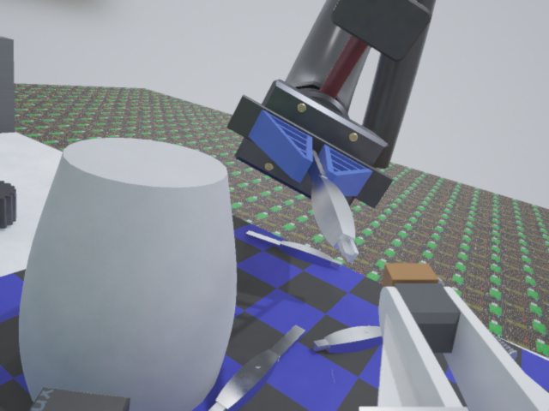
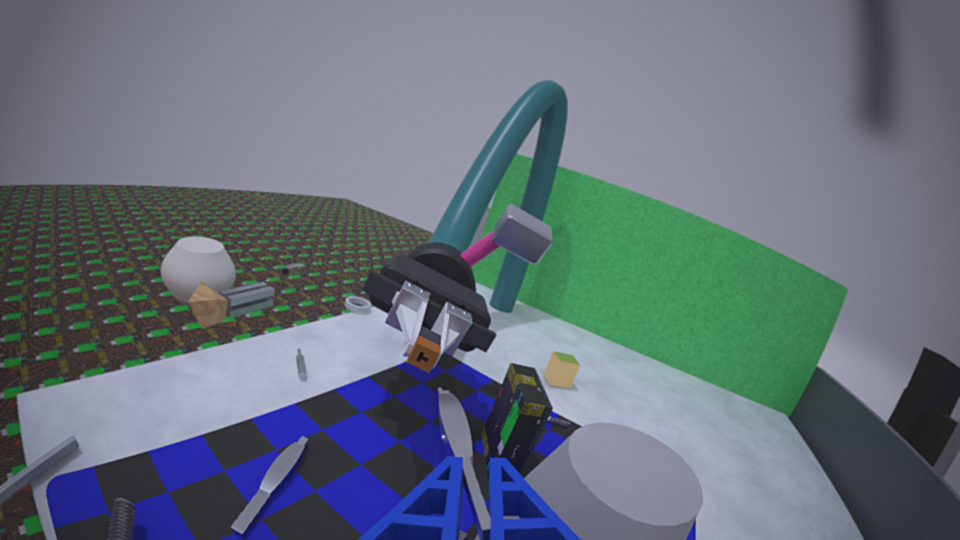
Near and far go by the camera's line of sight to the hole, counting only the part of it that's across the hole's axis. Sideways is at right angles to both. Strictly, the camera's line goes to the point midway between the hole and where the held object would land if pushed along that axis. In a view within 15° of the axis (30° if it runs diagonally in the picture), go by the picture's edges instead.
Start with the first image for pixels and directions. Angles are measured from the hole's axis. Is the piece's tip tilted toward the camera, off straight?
No.

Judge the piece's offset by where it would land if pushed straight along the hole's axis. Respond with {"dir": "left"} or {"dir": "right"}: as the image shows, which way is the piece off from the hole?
{"dir": "left"}

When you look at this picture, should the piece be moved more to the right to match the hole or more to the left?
right

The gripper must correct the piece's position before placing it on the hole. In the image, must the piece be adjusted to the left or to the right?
To the right
